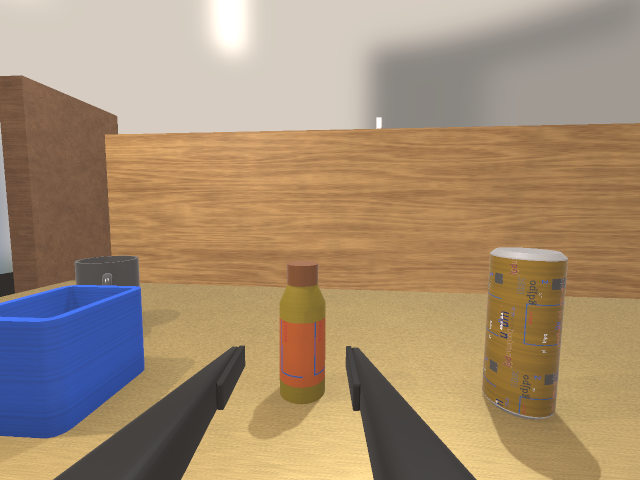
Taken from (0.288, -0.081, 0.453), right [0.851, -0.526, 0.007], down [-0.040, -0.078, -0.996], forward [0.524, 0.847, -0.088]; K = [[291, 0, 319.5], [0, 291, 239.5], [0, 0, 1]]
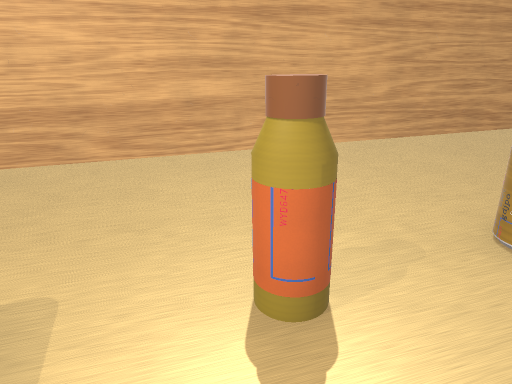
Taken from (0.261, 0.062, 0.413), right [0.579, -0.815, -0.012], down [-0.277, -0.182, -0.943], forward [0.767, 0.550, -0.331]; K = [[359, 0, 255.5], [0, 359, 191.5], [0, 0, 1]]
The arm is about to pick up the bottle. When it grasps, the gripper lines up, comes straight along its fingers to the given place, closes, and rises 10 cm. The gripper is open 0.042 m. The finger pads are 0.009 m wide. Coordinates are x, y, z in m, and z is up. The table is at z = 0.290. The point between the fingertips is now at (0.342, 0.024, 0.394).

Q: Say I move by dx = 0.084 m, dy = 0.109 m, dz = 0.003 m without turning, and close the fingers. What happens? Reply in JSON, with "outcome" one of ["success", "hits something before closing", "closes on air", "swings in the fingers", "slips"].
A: {"outcome": "hits something before closing"}

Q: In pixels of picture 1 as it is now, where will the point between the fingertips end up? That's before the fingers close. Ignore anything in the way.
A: (324, 278)

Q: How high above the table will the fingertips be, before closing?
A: 0.107 m
